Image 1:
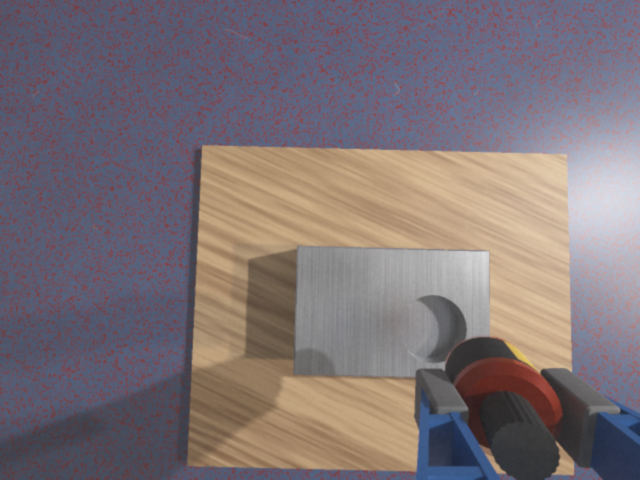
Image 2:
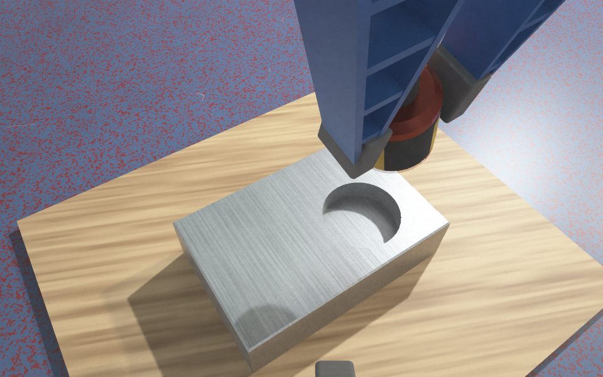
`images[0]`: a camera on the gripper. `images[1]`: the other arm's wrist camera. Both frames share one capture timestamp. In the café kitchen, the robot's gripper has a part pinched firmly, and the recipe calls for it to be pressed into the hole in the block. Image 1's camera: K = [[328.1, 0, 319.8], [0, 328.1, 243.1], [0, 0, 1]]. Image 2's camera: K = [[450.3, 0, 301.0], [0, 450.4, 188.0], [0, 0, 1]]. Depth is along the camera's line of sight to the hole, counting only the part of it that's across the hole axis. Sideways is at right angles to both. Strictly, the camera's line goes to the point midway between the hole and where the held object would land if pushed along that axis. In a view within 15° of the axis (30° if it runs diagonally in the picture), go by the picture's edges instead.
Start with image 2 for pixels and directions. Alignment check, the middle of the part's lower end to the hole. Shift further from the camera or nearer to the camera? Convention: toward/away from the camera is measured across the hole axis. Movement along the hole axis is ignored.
Further

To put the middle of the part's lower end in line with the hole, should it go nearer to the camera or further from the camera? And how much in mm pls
Further, 1.9 mm

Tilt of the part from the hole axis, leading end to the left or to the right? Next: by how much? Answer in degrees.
Right, 6.4 degrees

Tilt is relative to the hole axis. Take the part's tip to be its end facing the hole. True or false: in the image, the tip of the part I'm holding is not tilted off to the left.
True

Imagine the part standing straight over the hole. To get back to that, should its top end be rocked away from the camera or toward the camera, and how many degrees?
Away from the camera, 16.1 degrees.

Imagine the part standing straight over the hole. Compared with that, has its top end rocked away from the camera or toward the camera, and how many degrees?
Toward the camera, 16.1 degrees.

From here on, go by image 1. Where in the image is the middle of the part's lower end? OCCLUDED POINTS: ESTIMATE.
(485, 371)

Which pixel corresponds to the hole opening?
(433, 328)

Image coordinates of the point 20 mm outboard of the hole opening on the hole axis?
(453, 340)

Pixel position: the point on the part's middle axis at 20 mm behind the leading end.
(503, 407)

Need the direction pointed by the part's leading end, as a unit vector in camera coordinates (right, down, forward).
[0.28, -0.03, 0.96]

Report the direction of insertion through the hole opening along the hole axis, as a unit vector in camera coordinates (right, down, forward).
[0.00, 0.06, 1.00]

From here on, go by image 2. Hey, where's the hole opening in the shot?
(361, 213)

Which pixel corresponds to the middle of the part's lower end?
(392, 140)

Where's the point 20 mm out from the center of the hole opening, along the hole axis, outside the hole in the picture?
(369, 176)

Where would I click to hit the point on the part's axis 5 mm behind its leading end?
(392, 130)

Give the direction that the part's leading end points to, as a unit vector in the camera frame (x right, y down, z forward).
[0.17, 0.40, 0.90]

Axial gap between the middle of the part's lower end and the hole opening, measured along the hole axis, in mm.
39.0 mm

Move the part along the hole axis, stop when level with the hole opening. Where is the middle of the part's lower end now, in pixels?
(371, 220)

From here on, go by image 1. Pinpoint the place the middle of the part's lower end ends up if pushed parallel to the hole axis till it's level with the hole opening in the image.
(435, 339)

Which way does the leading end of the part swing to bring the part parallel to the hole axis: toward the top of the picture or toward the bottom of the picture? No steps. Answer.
Down
